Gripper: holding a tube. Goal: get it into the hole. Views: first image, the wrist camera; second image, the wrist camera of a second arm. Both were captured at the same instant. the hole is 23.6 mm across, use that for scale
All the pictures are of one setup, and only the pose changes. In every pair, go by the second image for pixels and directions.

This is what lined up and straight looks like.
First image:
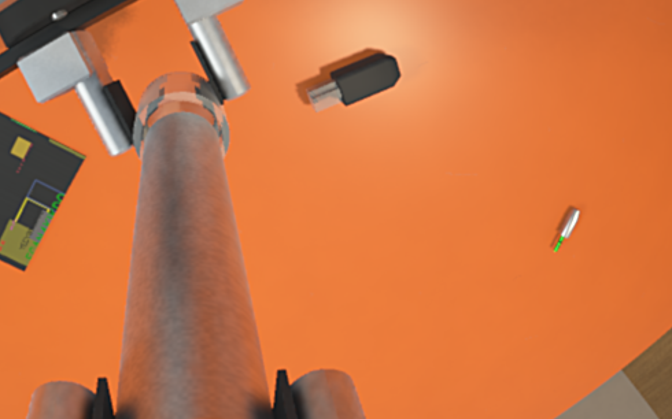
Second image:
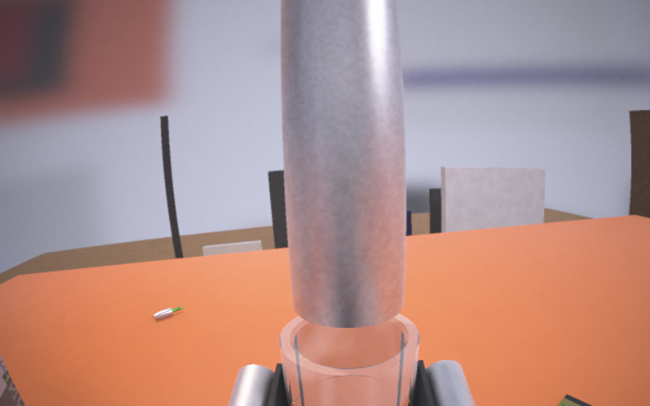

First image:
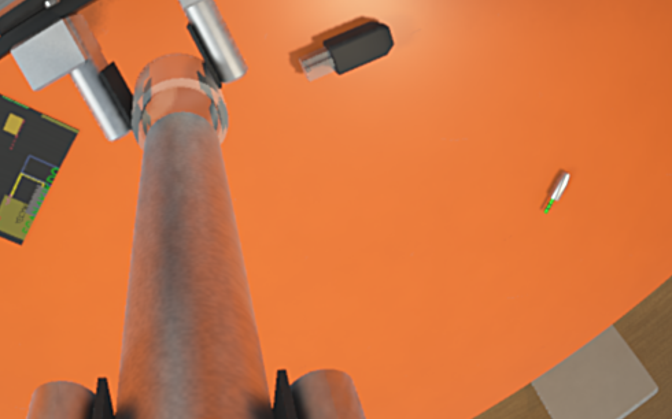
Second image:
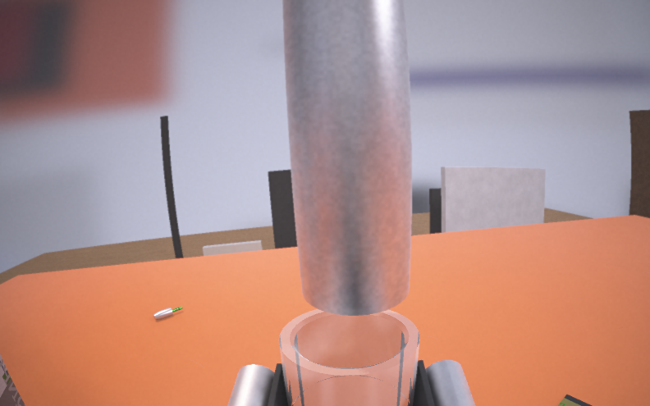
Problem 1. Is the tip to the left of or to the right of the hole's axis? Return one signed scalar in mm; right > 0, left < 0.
+1.5
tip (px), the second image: (355, 287)
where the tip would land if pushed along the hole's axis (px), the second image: (356, 326)
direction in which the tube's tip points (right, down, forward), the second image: [0.05, 0.94, 0.34]

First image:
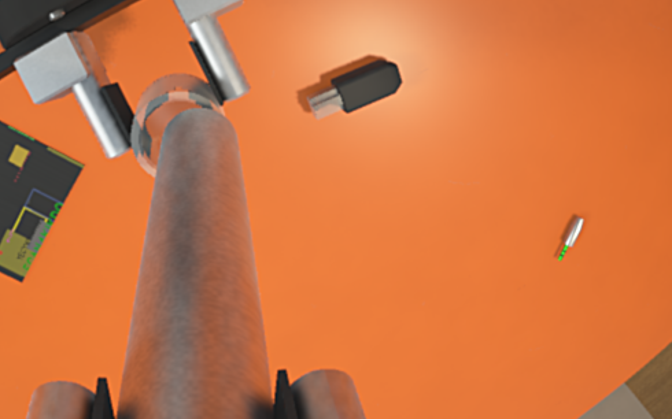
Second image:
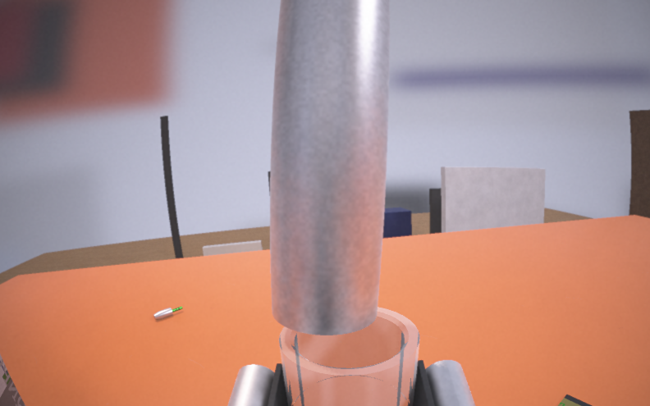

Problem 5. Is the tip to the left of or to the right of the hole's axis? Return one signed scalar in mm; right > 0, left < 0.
-5.1
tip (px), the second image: (324, 310)
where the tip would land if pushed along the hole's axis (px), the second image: (325, 328)
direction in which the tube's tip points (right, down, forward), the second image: [-0.03, 0.97, 0.22]

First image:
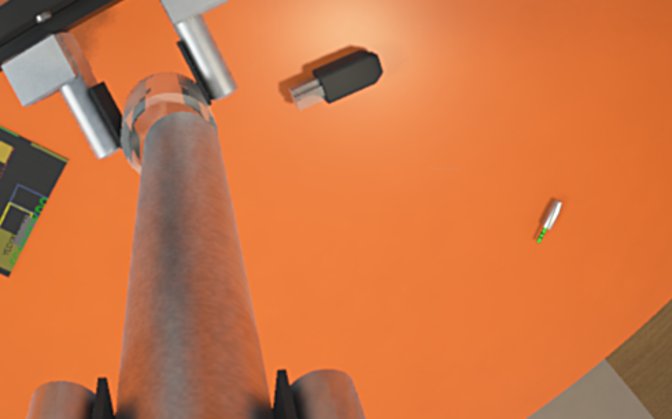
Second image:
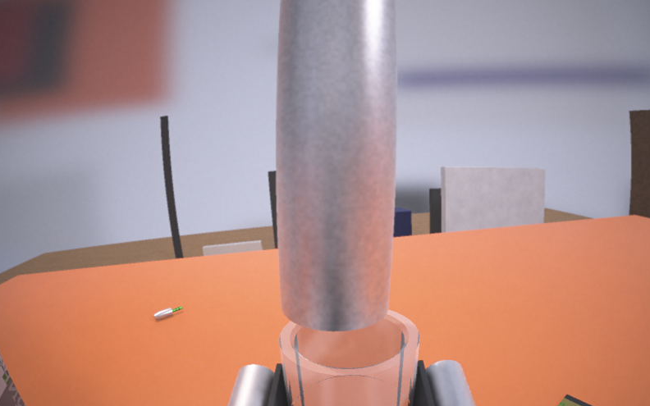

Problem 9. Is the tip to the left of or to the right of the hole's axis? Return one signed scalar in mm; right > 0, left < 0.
-2.9
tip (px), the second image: (334, 304)
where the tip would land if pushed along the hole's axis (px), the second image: (335, 330)
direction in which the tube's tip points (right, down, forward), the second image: [-0.01, 0.96, 0.26]
